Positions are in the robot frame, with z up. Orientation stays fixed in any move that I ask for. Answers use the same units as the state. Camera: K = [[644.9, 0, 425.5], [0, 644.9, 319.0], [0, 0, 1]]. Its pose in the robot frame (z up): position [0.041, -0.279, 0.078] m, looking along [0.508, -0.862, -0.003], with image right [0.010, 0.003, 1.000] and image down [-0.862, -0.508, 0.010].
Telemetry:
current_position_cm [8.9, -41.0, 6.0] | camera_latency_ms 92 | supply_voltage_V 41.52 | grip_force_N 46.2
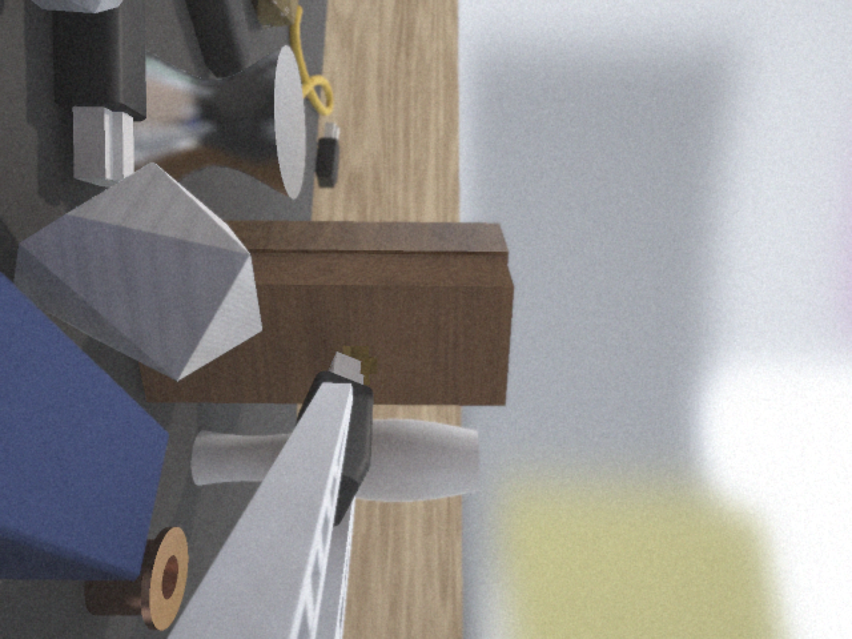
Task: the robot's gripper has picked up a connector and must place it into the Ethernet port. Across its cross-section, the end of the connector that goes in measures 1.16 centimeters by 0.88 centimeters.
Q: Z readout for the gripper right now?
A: 6.0
